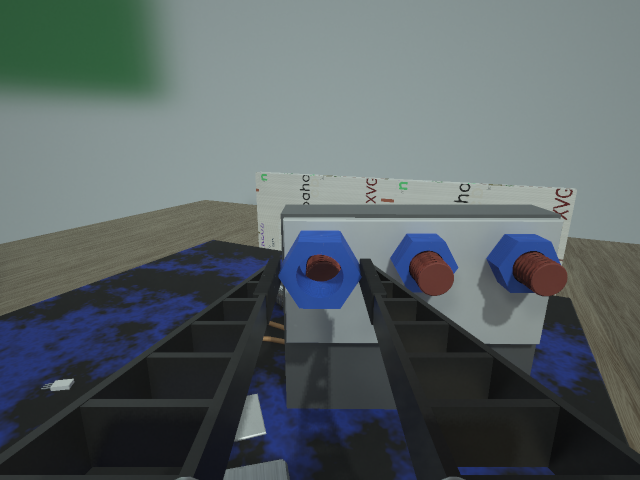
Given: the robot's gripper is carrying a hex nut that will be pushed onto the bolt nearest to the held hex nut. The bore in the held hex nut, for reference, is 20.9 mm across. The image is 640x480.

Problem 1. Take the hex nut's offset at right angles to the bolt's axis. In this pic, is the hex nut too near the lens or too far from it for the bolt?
Too near
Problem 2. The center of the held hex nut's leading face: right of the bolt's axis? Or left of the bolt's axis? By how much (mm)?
Left, 2 mm
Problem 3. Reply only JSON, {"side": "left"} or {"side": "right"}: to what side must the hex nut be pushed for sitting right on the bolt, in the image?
{"side": "right"}
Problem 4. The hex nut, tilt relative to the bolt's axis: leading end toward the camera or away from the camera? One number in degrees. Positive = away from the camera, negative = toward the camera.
-2.4
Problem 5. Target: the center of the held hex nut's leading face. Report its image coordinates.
(320, 262)
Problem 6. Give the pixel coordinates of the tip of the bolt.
(323, 279)
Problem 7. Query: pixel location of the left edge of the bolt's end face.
(306, 279)
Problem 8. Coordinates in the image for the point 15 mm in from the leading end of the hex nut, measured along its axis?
(319, 274)
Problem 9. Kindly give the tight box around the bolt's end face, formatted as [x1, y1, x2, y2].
[306, 263, 340, 294]
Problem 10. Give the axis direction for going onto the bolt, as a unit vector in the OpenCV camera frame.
[0.01, -0.28, 0.96]
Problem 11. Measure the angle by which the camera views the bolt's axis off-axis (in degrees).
22.7°
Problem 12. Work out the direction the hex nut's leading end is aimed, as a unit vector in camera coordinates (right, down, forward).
[0.02, -0.32, 0.95]
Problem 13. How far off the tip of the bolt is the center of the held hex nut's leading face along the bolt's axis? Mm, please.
15 mm
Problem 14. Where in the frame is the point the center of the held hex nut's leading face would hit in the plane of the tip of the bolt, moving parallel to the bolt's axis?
(320, 252)
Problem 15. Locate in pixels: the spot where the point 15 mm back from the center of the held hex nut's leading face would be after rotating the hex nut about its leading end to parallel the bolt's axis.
(320, 273)
